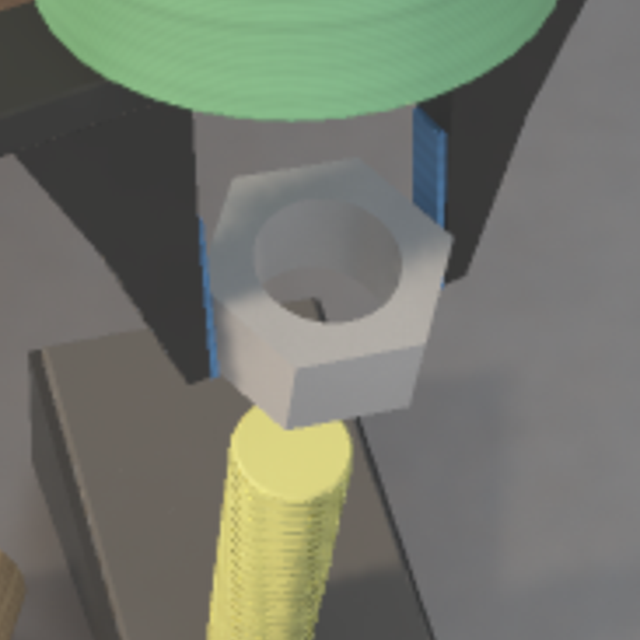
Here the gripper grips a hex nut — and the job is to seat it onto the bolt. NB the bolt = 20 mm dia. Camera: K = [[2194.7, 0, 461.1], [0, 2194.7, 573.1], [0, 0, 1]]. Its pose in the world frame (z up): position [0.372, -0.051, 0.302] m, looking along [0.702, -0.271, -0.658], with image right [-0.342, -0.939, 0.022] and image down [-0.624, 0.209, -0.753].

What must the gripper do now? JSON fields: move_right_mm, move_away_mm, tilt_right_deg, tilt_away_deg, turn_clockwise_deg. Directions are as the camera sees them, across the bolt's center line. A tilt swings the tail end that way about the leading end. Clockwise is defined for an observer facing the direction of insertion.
{"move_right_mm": -0.2, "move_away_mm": 0.2, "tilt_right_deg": 0, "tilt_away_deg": 0, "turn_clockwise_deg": 0}
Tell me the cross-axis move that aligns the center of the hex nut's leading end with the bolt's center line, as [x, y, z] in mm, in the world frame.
[0.2, 0.2, 0.1]
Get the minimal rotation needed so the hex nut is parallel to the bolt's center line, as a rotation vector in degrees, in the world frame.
[0, 0, 0]
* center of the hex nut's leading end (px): (316, 326)
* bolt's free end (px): (293, 445)
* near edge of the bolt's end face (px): (284, 494)
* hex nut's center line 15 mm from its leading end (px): (326, 268)
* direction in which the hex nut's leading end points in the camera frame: [-0.16, 0.45, 0.88]
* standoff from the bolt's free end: 35.3 mm
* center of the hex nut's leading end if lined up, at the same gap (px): (314, 325)
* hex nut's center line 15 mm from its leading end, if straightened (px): (326, 268)
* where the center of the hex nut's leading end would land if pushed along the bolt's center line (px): (294, 447)
